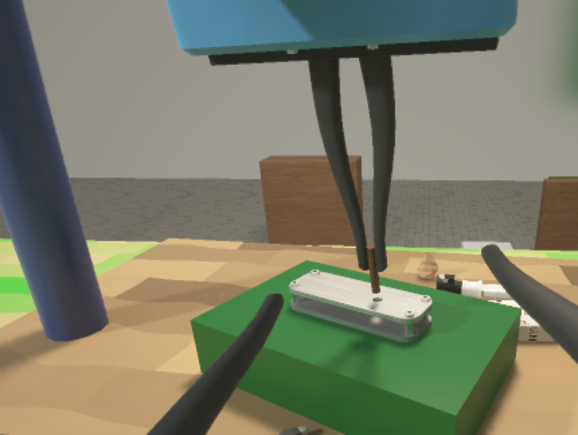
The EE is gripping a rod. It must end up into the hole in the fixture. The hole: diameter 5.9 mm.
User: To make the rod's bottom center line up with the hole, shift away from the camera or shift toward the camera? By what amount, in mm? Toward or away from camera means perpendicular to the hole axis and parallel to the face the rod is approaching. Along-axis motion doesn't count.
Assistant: 4.0 mm away

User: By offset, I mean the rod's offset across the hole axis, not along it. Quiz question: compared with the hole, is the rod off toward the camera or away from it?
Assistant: Toward it
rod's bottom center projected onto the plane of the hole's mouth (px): [376, 302]
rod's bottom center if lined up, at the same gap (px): [377, 288]
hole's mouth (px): [377, 299]
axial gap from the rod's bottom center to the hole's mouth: 7.6 mm
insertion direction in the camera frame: [0.01, 0.91, 0.40]
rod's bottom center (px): [376, 291]

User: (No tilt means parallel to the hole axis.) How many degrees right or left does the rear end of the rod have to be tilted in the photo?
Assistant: 4° right.

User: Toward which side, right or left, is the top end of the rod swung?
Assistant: left
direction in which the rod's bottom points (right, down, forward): [0.09, 0.82, 0.56]

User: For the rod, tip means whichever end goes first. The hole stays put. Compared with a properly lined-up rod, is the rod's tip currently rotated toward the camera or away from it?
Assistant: The tip is rotated 10° away from the camera.

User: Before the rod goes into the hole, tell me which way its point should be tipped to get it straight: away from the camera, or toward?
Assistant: Toward
